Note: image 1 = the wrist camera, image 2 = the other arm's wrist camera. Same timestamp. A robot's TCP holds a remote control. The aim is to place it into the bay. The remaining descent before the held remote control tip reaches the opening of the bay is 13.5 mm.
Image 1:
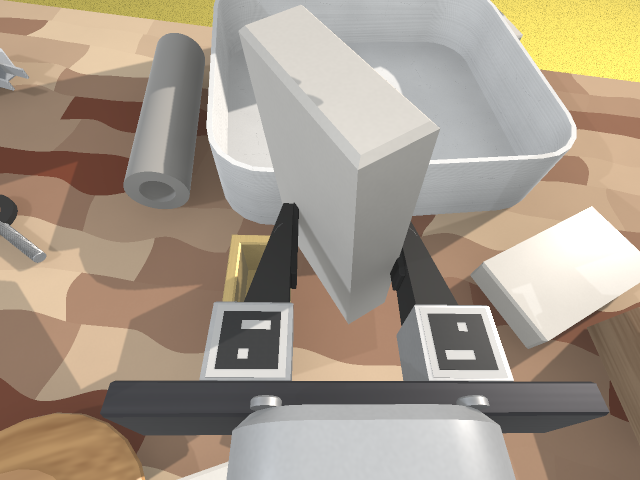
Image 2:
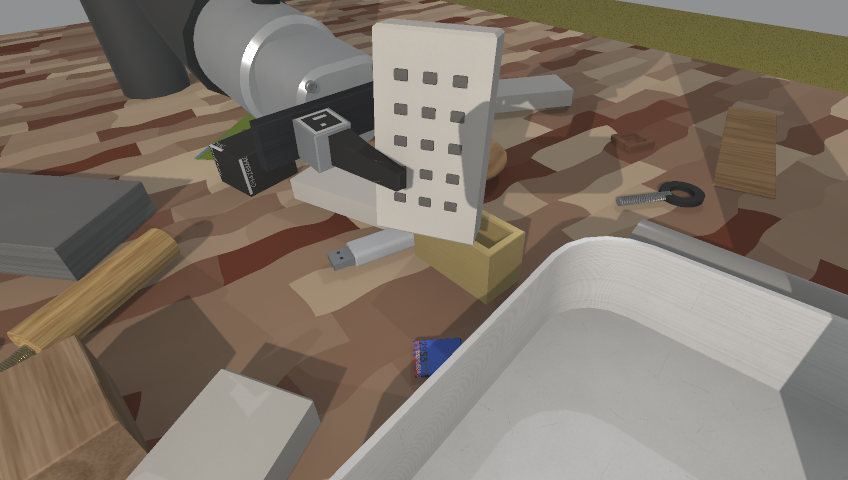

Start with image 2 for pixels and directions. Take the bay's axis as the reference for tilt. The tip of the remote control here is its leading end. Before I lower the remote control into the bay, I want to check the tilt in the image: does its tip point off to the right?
No
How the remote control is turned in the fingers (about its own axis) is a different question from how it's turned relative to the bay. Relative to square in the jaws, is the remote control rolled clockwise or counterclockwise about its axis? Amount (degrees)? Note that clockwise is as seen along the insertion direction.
Counterclockwise, 30°
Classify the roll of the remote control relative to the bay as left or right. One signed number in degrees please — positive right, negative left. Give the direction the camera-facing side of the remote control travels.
30
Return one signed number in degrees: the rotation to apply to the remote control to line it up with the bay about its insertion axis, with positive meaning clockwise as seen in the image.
30
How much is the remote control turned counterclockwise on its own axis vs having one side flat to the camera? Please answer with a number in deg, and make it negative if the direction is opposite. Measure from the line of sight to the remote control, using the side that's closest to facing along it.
-16
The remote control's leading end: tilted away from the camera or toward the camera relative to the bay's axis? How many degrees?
Toward, 5°
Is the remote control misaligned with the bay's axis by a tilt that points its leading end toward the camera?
Yes
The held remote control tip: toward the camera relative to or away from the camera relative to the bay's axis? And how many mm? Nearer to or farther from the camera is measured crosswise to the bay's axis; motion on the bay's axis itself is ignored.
Toward, 24.6 mm
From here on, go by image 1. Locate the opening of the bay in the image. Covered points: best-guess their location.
(256, 292)
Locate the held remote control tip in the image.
(334, 266)
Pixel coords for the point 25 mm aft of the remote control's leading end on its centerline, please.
(332, 232)
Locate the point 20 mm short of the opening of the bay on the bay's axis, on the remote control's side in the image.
(250, 271)
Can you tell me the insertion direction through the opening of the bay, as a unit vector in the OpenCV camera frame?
[-0.06, 0.50, 0.86]
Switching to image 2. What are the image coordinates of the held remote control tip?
(428, 228)
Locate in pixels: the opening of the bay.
(466, 219)
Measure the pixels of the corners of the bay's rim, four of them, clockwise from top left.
(424, 208), (447, 196), (512, 231), (488, 247)
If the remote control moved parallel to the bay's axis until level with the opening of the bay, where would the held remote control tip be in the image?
(429, 252)
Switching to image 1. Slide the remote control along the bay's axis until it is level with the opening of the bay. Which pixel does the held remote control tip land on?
(331, 281)
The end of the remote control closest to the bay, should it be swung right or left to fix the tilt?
It should be swung left.
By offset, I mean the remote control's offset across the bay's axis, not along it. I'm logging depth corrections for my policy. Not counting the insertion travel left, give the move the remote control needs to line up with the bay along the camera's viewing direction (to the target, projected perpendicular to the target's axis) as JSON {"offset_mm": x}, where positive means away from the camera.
{"offset_mm": -4.2}
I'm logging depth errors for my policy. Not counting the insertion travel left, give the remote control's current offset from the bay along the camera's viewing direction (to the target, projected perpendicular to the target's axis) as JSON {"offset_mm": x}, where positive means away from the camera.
{"offset_mm": 4.2}
